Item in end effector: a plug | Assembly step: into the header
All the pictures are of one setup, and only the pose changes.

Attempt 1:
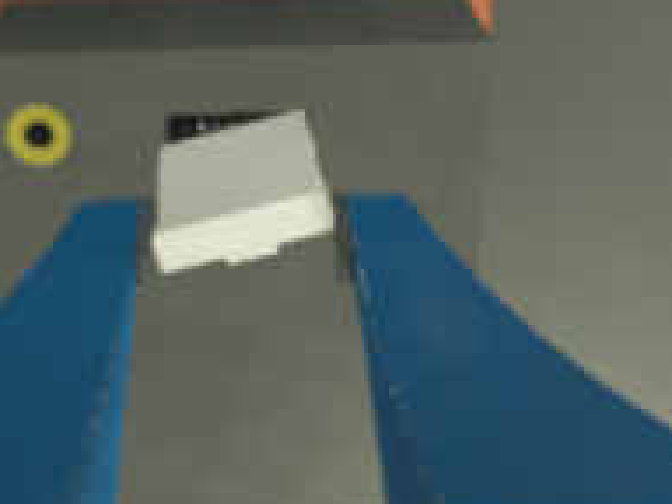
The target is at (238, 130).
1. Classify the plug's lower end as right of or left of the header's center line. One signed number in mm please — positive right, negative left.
-0.4
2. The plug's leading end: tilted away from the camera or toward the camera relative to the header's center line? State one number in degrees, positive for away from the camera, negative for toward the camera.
-2.0
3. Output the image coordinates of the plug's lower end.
(235, 142)

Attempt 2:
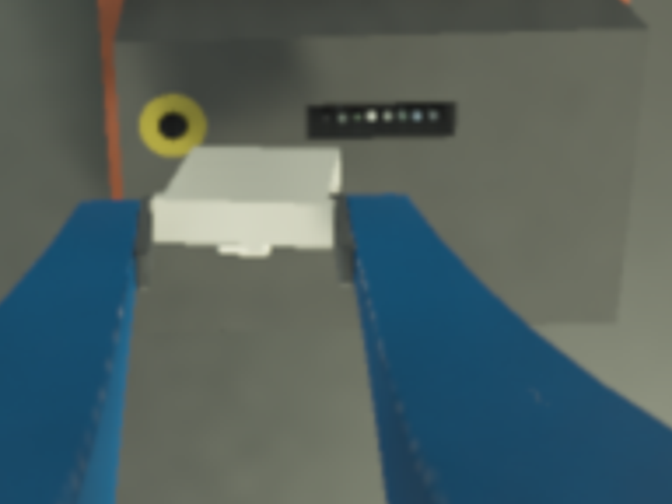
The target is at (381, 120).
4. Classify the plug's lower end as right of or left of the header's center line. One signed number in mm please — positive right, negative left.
-15.6
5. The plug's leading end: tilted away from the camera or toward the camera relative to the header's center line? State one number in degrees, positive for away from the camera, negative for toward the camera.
8.5
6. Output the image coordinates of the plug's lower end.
(266, 164)

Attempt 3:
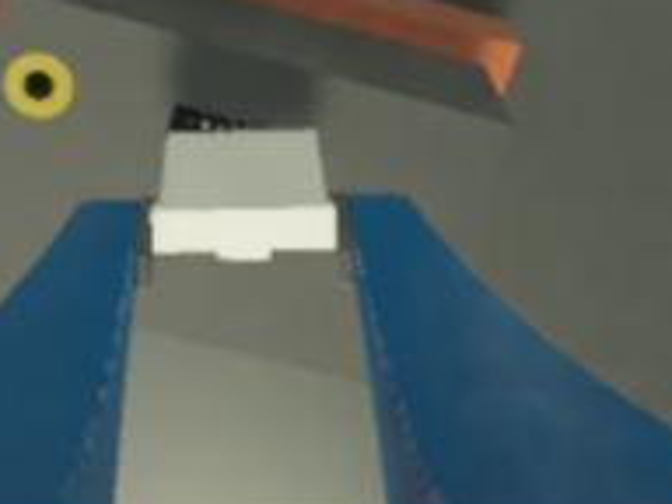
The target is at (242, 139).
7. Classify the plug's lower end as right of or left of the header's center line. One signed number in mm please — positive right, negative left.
-0.1
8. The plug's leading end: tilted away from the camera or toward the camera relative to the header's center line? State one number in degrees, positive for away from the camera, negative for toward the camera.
0.0
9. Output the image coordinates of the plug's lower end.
(241, 147)

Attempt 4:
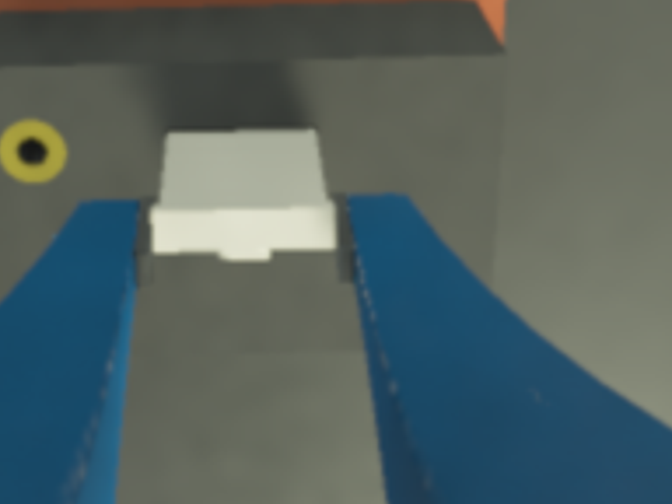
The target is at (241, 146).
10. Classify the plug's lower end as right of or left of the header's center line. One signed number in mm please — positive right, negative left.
0.0
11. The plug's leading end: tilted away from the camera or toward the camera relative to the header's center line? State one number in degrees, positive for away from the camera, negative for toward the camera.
0.0
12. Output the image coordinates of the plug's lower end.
(241, 147)

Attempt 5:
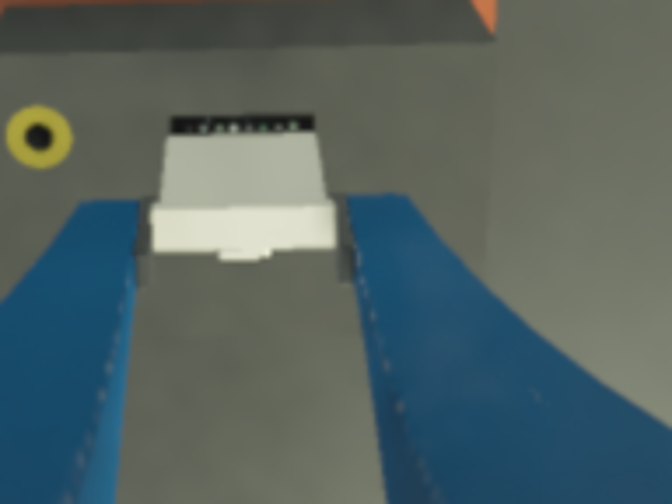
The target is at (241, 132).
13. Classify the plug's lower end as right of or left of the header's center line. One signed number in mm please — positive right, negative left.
0.0
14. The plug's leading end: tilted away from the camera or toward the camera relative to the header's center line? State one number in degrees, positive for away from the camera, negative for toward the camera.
-0.1
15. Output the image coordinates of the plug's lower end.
(241, 150)

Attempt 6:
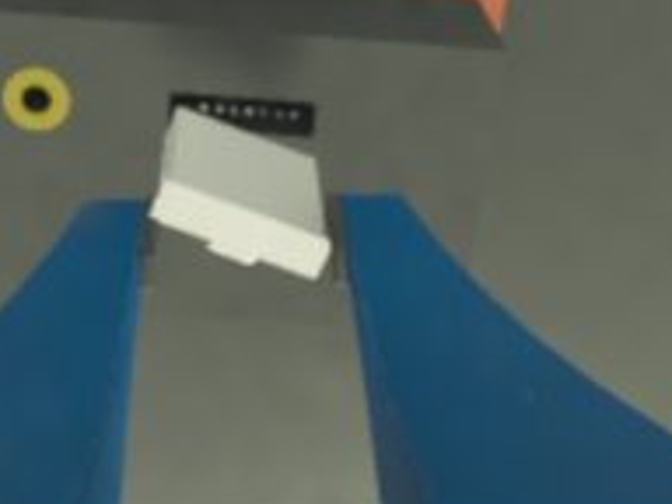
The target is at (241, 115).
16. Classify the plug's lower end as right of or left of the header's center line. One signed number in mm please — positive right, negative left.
-0.3
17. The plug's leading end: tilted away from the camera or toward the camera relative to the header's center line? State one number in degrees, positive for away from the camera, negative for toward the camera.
0.3
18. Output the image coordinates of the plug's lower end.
(240, 147)

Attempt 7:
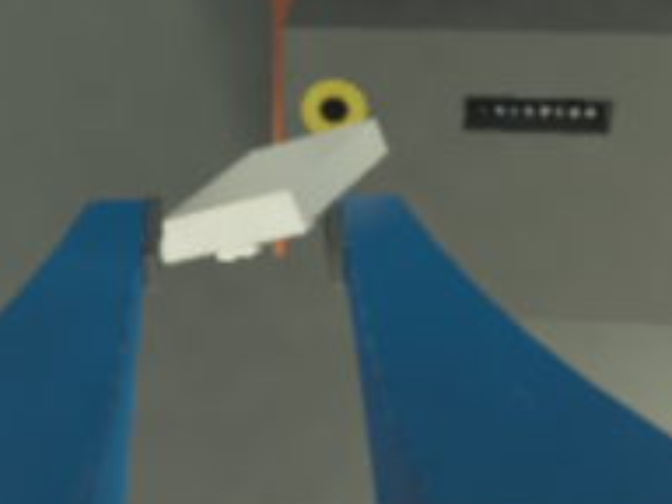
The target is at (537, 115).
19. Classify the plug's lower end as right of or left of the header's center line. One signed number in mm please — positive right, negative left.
-28.1
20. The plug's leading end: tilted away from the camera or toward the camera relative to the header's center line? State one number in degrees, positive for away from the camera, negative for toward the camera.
-0.4
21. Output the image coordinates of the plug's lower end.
(319, 150)

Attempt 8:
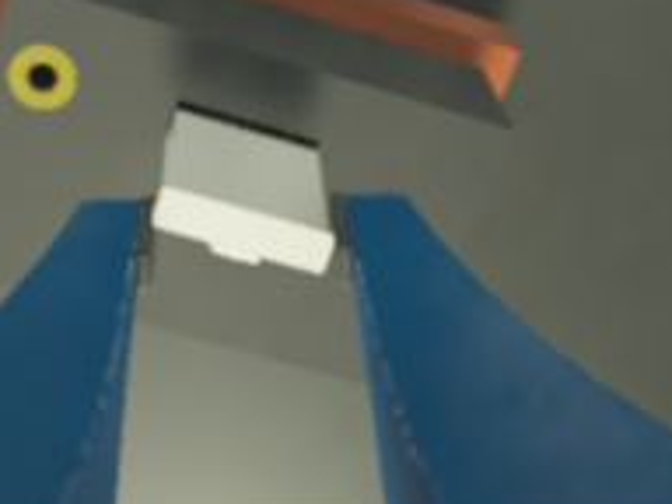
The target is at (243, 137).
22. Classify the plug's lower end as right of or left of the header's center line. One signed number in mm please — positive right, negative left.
-0.2
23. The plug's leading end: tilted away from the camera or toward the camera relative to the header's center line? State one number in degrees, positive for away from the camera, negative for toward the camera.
-0.4
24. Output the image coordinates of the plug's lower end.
(242, 145)
